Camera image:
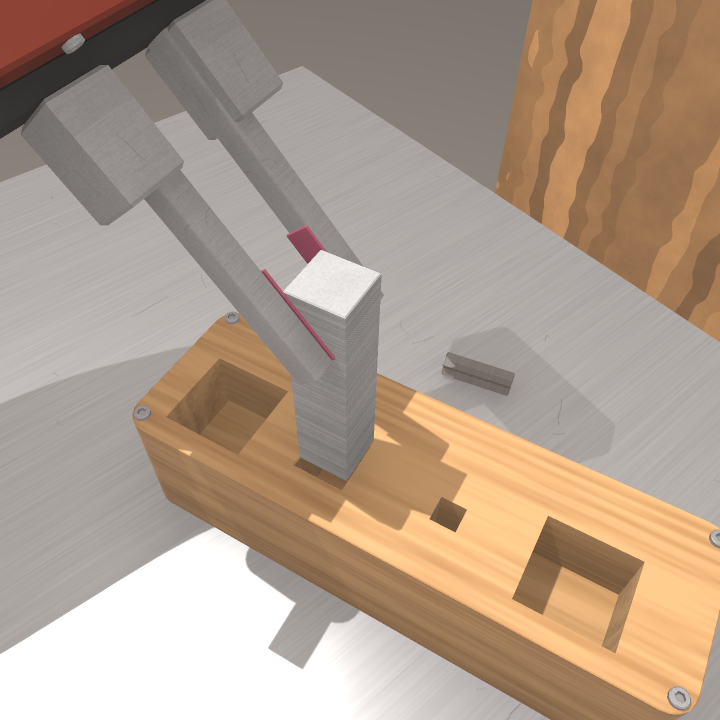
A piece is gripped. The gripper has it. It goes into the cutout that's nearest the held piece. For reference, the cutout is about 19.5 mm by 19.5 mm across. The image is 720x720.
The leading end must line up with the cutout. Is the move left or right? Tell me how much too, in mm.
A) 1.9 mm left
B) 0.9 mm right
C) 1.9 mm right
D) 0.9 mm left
A
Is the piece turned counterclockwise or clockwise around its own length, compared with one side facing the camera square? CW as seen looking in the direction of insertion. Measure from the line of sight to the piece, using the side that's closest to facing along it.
clockwise
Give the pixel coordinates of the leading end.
[337, 449]
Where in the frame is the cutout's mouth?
[332, 456]
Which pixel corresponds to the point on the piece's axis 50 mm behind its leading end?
[334, 359]
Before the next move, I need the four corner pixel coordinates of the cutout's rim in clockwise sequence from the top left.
[323, 425], [368, 447], [341, 488], [294, 464]
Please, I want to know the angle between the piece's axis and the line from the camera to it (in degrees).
32 degrees
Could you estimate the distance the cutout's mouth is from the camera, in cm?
25.3 cm
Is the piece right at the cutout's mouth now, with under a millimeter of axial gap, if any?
no
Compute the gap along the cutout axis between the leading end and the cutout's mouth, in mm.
4.4 mm
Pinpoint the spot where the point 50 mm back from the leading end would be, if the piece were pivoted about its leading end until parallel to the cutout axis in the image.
[334, 359]
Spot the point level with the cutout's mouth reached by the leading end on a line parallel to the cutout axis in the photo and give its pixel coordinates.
[337, 455]
